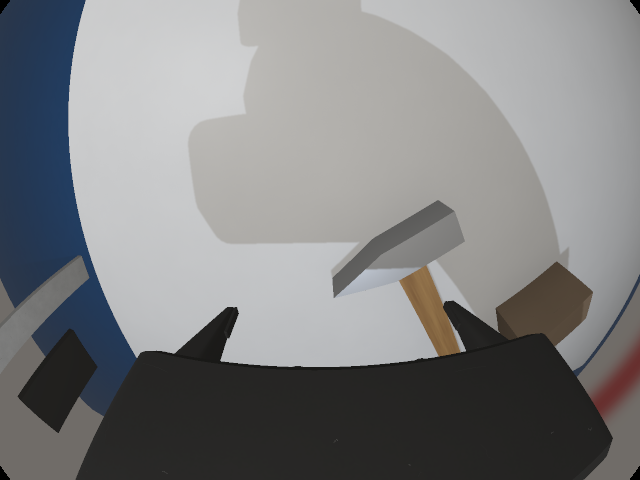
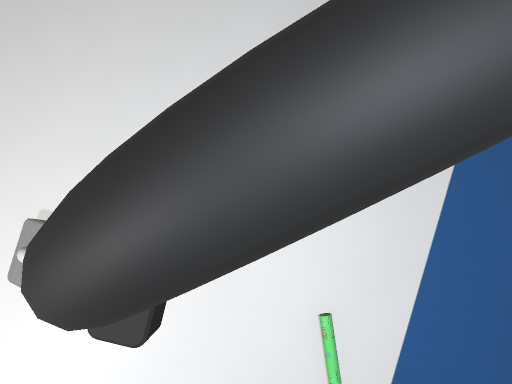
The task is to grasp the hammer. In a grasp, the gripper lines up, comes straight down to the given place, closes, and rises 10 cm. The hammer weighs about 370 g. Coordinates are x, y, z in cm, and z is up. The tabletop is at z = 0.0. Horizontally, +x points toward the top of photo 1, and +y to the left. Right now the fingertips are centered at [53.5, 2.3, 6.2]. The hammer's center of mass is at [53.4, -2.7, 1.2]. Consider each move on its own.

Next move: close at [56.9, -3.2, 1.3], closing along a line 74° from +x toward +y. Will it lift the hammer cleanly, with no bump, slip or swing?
No.

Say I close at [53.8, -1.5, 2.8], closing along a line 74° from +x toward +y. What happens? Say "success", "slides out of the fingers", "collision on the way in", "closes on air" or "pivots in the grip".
closes on air
